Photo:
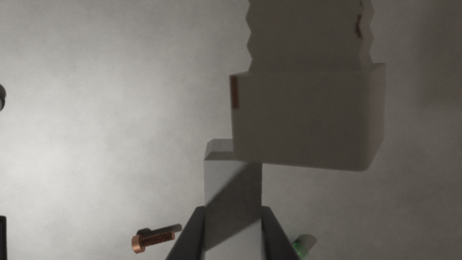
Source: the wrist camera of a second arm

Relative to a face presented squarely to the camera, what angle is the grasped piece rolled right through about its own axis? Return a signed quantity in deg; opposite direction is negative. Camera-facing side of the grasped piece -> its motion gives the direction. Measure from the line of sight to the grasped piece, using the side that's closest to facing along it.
-16
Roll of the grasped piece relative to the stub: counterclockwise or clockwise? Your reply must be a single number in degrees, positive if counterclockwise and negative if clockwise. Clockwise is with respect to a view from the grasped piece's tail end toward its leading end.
-26
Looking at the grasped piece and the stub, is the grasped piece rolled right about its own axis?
no
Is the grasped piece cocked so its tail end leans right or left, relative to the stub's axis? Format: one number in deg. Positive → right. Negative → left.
-3
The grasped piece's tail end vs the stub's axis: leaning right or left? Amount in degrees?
3 degrees left
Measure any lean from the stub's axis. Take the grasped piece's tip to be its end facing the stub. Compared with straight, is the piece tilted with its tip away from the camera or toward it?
It's tilted with its tip toward the camera.
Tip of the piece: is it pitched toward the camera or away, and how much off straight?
Toward, 3°
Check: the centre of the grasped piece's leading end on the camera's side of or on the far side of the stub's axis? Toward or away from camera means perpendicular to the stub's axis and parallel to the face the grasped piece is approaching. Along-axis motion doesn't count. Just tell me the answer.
camera's side
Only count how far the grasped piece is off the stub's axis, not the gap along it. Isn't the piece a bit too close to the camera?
Yes
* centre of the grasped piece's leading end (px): (312, 148)
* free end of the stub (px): (233, 144)
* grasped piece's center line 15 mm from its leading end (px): (311, 77)
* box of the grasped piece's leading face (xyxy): [230, 132, 384, 173]
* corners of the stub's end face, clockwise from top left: (213, 138), (252, 138), (254, 151), (211, 151)
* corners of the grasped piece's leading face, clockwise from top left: (230, 160), (275, 132), (384, 138), (367, 173)
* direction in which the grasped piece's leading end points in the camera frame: [0.05, 0.98, 0.21]
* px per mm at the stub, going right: 3.6
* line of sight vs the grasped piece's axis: 75 degrees
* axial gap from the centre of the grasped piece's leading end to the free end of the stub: 0.0074 m
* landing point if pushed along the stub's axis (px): (310, 181)
